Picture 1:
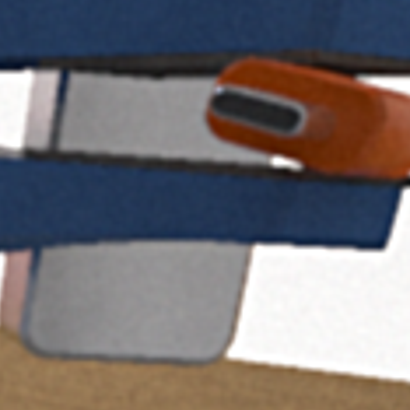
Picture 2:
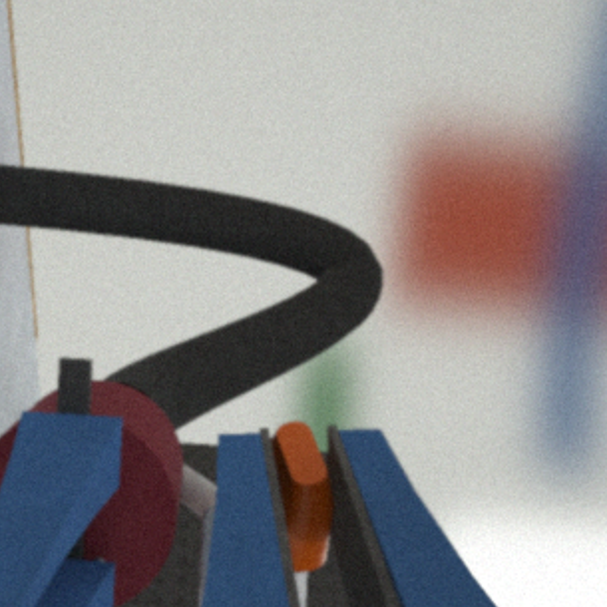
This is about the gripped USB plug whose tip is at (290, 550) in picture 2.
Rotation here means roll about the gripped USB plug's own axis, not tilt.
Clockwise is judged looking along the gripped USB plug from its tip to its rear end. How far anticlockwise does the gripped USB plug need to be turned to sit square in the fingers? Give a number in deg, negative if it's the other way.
11.8
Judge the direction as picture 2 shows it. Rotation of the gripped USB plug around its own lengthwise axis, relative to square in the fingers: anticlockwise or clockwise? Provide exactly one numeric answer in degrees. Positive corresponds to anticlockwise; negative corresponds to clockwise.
11.8
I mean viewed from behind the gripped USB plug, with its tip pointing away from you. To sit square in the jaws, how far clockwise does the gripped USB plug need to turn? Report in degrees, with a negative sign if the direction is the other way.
11.8
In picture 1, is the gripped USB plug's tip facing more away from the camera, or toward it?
toward
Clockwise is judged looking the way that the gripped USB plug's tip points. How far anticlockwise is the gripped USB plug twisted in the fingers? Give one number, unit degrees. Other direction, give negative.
11.8
